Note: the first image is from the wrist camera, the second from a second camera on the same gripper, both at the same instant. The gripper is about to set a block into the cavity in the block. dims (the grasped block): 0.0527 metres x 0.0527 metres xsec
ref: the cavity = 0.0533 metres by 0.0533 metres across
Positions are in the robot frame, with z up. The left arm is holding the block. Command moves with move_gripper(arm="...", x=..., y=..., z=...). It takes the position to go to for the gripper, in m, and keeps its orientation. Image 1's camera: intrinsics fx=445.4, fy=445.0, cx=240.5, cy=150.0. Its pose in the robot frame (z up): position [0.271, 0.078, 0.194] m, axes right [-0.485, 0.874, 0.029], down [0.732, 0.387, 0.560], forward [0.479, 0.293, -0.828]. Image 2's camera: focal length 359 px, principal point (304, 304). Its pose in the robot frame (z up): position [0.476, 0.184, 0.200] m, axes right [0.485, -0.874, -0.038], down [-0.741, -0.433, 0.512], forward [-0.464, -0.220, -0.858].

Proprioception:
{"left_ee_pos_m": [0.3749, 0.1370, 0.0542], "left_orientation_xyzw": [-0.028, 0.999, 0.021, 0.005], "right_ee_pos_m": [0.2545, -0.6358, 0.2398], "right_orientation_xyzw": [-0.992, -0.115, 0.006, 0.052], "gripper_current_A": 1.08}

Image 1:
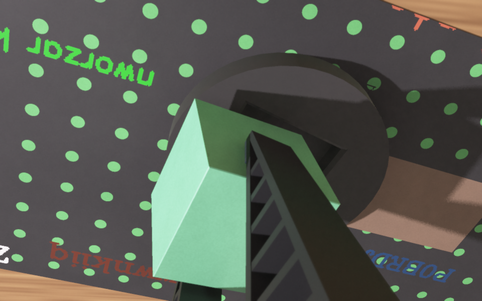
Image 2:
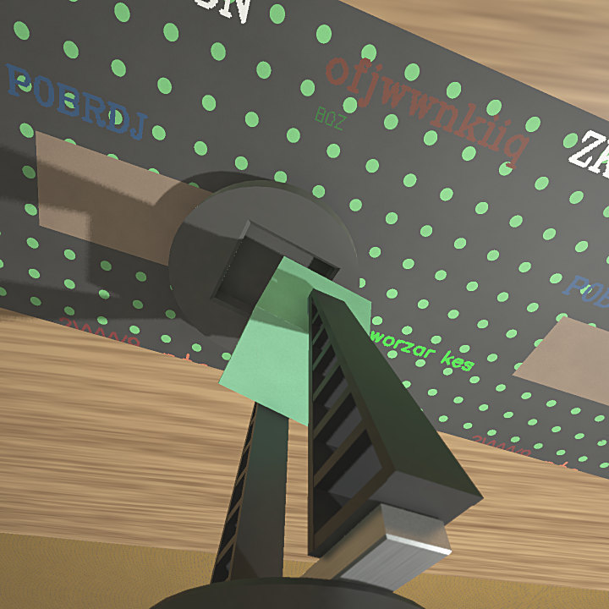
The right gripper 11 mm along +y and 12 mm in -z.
move_gripper(arm="right", x=0.2545, y=-0.6248, z=0.2278)

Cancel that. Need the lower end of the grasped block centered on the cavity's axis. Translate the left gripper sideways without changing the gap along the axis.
move_gripper(arm="left", x=0.3756, y=0.1610, z=0.0542)
